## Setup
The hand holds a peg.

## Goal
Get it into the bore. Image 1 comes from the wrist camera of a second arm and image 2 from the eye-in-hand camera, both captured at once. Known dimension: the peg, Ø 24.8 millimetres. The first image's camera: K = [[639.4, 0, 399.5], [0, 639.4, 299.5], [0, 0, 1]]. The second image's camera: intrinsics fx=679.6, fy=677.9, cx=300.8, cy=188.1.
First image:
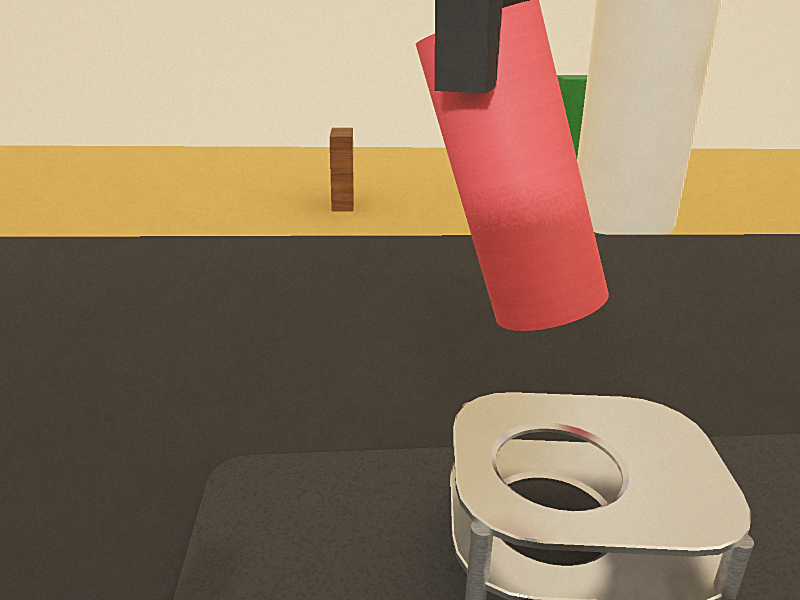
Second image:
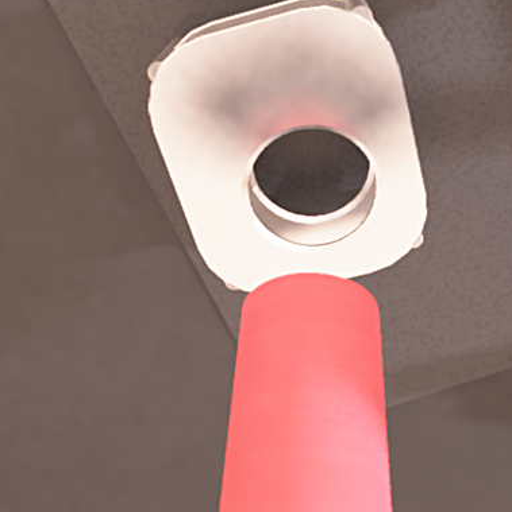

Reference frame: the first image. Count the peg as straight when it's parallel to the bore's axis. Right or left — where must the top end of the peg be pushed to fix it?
It must be pushed to the right.

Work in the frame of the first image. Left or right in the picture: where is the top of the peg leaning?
Left

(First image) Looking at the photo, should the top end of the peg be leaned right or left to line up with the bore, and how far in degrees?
Right, 20°

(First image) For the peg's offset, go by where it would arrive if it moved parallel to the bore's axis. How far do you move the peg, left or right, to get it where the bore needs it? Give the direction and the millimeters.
7 mm right

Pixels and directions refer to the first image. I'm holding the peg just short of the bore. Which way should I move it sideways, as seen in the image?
Right.

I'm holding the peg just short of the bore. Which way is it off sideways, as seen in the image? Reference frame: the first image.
Left.

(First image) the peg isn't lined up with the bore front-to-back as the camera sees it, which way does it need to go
forward, toward the camera

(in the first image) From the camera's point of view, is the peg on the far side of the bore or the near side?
The far side

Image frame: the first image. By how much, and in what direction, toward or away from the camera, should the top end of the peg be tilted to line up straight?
2° toward the camera

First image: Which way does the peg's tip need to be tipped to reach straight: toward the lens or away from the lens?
Away from the lens, by 2°.
